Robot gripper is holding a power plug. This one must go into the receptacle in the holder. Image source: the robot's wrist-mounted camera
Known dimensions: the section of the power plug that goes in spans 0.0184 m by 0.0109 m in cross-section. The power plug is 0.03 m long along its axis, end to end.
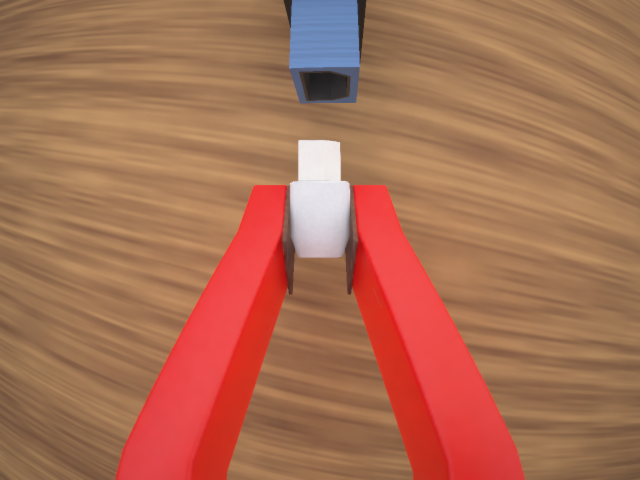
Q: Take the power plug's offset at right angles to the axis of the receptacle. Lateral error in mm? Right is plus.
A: -2 mm

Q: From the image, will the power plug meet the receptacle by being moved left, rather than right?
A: No

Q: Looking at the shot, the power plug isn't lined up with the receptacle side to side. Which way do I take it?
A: Right

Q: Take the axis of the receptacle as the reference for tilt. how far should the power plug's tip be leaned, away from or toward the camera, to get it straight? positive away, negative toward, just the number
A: +3°

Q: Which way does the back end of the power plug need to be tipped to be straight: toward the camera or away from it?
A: The back end needs to be tipped toward the camera.

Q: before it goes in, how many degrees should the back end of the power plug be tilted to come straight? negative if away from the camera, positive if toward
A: +3°

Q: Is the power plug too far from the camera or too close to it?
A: Too far from the camera, by 6 mm.

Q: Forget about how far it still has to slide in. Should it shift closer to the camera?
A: Yes

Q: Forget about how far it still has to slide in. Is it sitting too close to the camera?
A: No
